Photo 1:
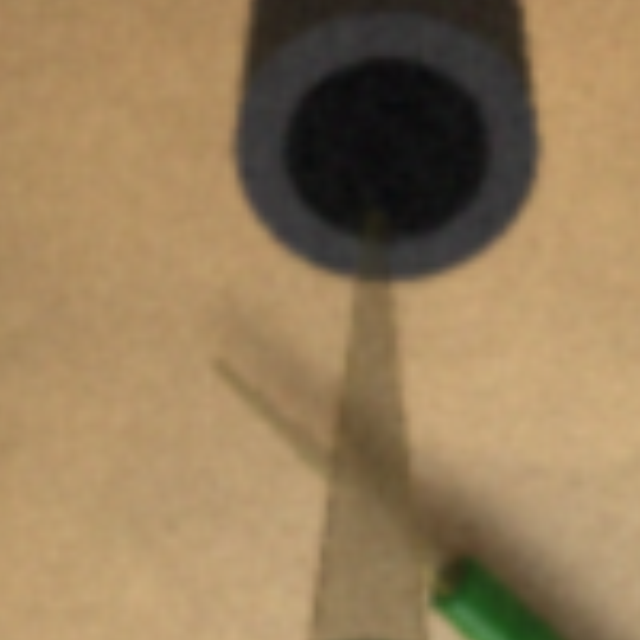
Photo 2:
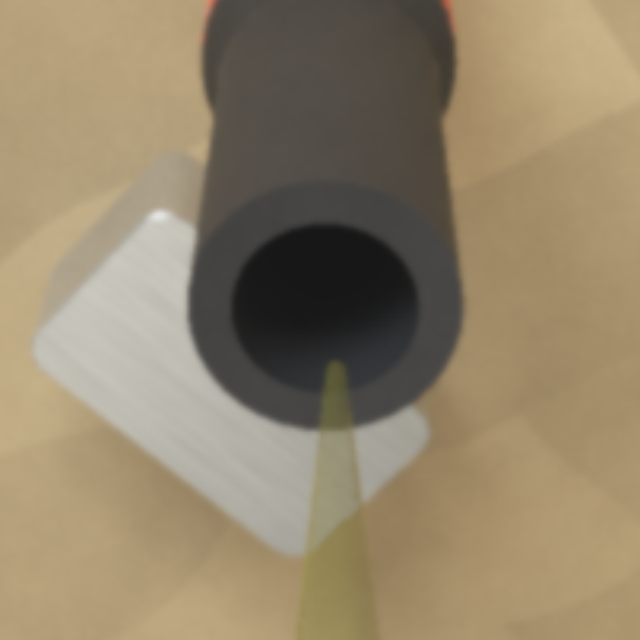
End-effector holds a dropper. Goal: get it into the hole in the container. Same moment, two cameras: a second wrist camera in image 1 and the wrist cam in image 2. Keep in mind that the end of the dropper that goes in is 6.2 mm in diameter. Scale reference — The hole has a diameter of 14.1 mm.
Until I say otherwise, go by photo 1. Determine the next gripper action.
It's lined up and straight, so push it straight in.

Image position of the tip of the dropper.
(374, 217)

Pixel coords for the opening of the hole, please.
(387, 151)

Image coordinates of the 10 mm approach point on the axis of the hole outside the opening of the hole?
(387, 223)

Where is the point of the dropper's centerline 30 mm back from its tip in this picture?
(370, 493)

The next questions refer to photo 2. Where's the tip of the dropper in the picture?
(336, 369)

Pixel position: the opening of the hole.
(325, 310)

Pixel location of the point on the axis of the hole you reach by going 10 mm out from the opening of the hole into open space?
(324, 371)

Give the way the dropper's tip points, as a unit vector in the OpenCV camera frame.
[0.00, -0.48, 0.88]

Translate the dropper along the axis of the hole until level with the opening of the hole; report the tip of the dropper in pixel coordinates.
(336, 309)

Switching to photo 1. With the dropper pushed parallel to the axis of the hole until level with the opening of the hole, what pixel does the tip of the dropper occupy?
(375, 148)
